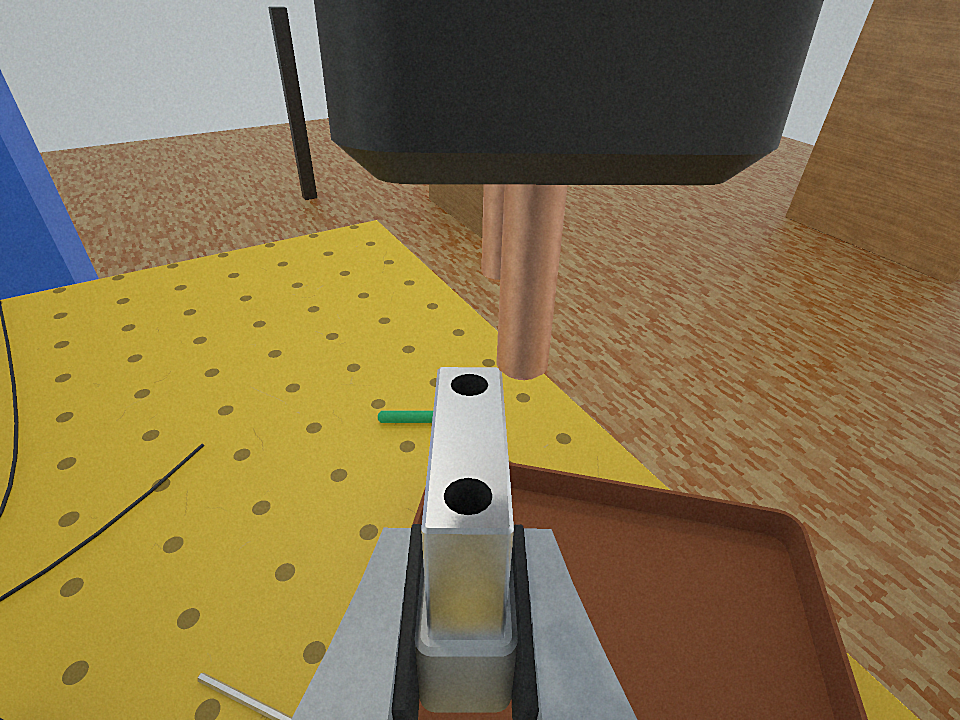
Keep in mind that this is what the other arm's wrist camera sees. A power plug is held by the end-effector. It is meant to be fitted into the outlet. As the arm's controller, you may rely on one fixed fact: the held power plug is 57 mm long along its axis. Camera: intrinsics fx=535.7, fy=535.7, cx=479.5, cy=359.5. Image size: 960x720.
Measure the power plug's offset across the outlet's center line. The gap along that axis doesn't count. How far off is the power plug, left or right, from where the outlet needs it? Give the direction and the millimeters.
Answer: 4 mm right

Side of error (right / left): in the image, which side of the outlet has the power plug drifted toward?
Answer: Right

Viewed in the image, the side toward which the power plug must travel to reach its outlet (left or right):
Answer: Left

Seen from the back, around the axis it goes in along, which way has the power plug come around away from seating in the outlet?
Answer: Counterclockwise

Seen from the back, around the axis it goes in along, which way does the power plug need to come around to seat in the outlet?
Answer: Clockwise
